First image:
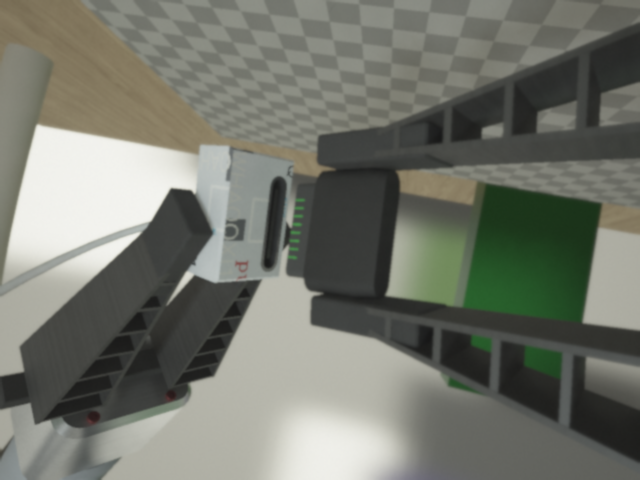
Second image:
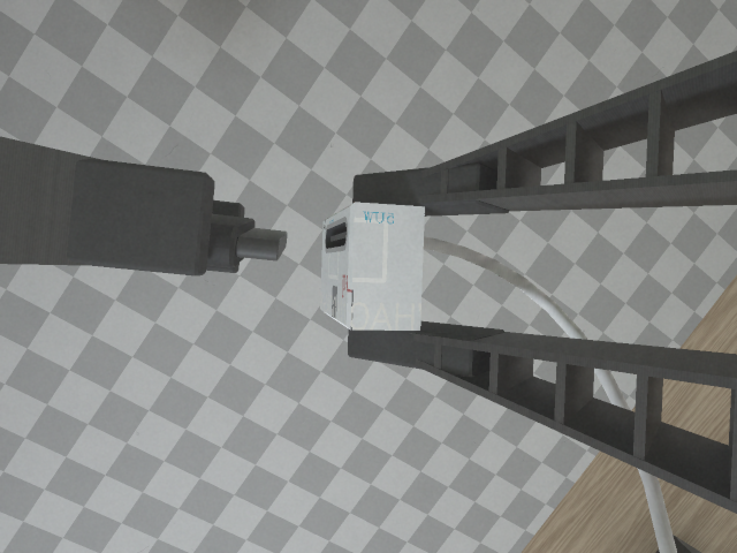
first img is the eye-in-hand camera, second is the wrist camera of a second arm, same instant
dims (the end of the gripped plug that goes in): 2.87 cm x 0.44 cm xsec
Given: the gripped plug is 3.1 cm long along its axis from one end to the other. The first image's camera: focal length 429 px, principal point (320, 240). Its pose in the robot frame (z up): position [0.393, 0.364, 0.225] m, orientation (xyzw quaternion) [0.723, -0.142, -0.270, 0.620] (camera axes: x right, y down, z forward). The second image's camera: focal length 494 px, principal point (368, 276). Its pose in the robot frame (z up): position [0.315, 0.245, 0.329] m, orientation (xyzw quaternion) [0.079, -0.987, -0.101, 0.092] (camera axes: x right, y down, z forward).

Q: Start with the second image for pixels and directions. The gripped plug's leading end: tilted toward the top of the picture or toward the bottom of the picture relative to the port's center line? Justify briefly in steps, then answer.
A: Leading end at (283, 244)
10 mm back along its center line: (239, 240)
If it were straight, that would be at (239, 242)
The difference has a component of 2.7 px toward the top of the picture
At about 4.32 px/mm, that's 2.7 / 4.32 = 0.6 mm
Its rear end leans asin(0.6 / 10) = 3° that way, so its leading end points toward the bottom of the picture
So: down
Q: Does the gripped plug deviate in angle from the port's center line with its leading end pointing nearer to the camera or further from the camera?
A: nearer
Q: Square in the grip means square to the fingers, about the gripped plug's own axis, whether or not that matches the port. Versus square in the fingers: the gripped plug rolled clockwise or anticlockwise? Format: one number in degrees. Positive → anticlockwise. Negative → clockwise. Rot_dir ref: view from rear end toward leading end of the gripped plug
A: -9
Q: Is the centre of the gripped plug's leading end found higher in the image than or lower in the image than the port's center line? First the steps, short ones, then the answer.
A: Leading end at (283, 244), port at (334, 236)
Gap along the axis ≈ 12.3 mm
Pushed straight in, it lands at (334, 247)
Its miss has a component of 10.2 px toward the bottom of the picture
Scale that way ≈ 4.16 px/mm
Offset = 10.2 / 4.16 = 2.5 mm
So: lower
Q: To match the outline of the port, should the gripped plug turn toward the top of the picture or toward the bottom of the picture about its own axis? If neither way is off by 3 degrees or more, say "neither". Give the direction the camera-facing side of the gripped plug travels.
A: up
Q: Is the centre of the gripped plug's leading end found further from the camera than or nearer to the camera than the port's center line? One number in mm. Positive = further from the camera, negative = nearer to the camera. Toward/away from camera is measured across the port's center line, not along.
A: 0.0
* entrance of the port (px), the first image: (273, 224)
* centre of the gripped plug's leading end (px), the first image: (295, 229)
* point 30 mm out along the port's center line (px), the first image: (345, 240)
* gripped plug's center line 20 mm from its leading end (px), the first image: (350, 232)
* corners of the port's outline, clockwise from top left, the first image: (273, 179), (285, 181), (274, 267), (262, 268)
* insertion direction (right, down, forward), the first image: [-0.74, -0.17, 0.65]
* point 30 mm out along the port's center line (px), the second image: (204, 230)
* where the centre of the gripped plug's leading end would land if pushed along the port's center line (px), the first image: (268, 223)
